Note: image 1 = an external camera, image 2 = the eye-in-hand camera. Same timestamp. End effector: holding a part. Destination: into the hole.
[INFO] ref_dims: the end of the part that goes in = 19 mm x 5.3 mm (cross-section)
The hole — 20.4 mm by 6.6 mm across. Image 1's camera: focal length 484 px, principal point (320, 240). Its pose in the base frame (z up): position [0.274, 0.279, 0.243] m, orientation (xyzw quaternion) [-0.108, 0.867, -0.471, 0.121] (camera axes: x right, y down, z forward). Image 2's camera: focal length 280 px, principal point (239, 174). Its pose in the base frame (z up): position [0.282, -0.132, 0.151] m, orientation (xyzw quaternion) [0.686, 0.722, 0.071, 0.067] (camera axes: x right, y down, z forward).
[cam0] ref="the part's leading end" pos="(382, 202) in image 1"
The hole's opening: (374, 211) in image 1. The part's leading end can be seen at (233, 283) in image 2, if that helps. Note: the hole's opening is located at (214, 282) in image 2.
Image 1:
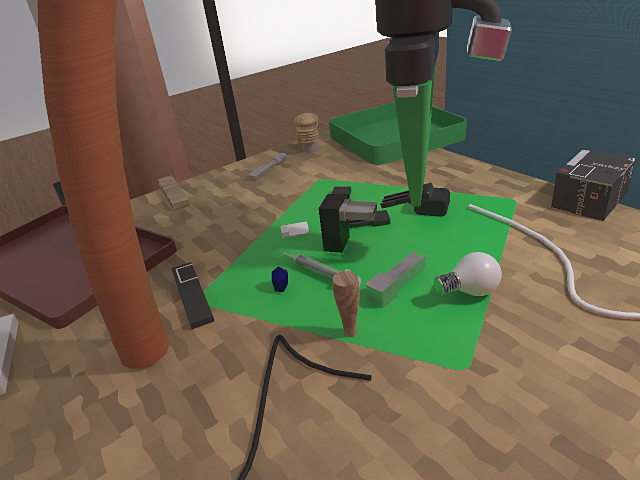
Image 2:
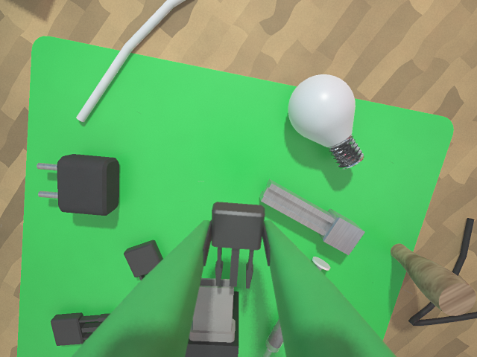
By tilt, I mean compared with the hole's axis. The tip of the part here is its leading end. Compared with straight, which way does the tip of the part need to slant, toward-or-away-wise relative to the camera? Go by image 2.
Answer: Toward the camera
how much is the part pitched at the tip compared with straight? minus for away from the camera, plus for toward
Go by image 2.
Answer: -18°
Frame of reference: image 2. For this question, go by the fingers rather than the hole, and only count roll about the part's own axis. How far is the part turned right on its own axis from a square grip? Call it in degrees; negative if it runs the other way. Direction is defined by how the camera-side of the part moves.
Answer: -3
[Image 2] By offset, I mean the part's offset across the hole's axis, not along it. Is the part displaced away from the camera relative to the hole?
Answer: No
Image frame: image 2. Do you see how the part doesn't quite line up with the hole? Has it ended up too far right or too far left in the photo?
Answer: It's ended up too far right.
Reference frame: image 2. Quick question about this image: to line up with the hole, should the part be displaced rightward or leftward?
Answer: It should be displaced leftward.
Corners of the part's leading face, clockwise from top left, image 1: (383, 196), (385, 200), (381, 208), (380, 204)
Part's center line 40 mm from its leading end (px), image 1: (422, 192)
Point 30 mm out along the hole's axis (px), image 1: (404, 213)
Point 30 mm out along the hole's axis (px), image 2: (216, 235)
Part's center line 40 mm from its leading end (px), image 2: (237, 222)
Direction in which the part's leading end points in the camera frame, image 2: [-0.06, 0.87, 0.49]
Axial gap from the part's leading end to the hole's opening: 11.2 mm
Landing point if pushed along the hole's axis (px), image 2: (232, 302)
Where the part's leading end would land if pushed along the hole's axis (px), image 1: (371, 201)
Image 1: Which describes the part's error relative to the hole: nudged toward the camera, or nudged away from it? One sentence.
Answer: It's nudged toward the camera.
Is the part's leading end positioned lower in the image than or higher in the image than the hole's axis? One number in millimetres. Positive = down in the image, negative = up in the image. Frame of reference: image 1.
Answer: -9.4
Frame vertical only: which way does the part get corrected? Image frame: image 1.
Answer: Toward the bottom
